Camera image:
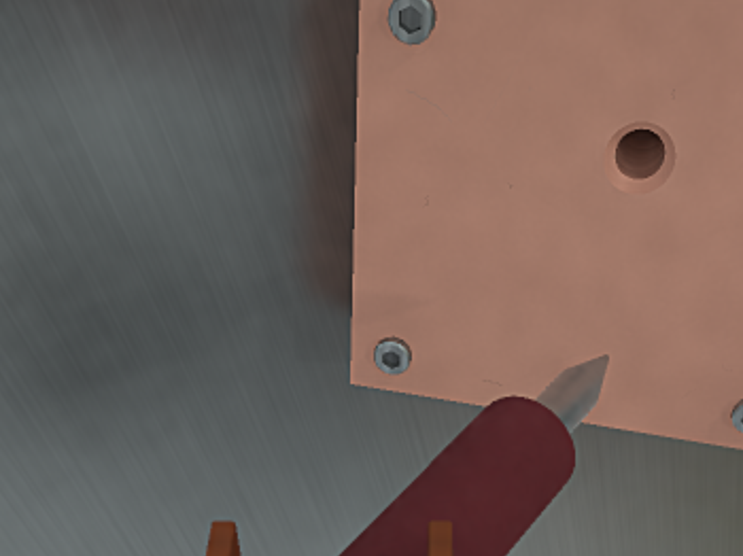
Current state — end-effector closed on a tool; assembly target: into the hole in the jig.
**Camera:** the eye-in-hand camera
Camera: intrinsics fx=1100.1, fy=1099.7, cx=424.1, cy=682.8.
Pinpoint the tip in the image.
[606, 357]

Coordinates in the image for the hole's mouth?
[639, 159]

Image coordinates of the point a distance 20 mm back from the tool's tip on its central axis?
[517, 455]

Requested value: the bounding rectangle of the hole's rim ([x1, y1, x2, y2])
[614, 133, 664, 184]

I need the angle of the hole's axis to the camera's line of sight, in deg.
22

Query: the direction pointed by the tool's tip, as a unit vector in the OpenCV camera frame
[0.51, -0.63, 0.59]

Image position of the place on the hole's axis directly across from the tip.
[629, 243]

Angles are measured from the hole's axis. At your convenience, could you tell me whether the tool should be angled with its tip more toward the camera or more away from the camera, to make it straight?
Toward

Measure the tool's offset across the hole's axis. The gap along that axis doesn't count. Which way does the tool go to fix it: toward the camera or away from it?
Toward the camera, 12 mm.

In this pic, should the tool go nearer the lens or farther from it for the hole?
Nearer

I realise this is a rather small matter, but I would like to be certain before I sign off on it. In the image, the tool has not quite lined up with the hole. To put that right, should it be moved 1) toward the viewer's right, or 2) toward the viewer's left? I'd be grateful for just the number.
1

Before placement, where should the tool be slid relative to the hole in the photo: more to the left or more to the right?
It should be slid more to the right.

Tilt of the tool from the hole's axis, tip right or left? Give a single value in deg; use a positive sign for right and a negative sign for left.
20

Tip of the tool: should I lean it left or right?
Left.
